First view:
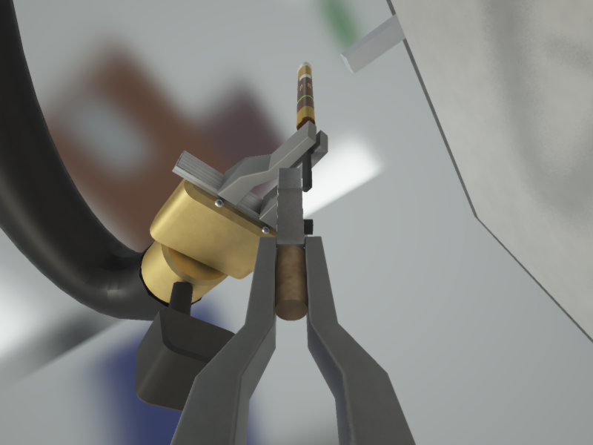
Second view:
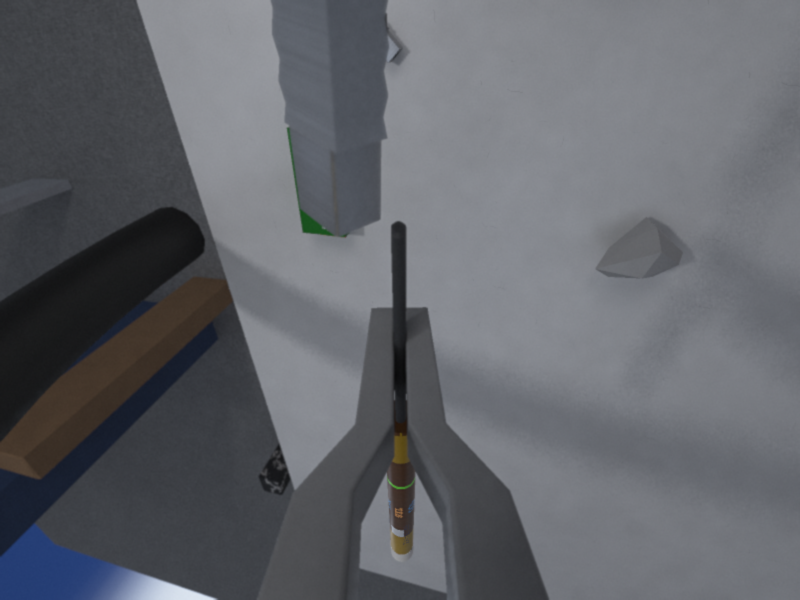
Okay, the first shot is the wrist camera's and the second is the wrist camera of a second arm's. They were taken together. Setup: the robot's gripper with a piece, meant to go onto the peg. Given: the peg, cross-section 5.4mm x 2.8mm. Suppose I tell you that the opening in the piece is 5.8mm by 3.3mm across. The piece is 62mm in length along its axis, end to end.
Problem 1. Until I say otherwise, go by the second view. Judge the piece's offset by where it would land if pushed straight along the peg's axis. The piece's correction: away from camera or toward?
Toward the camera.
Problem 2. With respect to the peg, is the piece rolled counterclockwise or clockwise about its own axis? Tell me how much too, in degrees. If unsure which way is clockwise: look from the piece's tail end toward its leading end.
counterclockwise, 40°
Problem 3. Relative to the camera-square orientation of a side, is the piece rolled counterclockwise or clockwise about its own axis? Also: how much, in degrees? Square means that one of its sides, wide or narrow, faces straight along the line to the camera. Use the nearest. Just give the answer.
counterclockwise, 33°
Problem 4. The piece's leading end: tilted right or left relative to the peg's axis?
left
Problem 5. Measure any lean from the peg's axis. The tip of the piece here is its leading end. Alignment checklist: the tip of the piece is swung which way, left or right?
left
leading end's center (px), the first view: [289, 179]
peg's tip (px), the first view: [307, 189]
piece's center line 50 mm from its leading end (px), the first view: [290, 277]
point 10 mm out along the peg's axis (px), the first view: [307, 203]
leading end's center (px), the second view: [340, 214]
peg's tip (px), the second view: [398, 226]
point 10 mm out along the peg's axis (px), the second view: [397, 174]
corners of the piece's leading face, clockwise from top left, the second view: [298, 208], [342, 193], [382, 220], [336, 238]
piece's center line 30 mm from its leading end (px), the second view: [327, 12]
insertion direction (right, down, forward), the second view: [0.01, 0.74, 0.67]
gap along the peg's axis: 2.5 mm
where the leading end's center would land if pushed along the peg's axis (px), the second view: [341, 226]
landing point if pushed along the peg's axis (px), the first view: [289, 176]
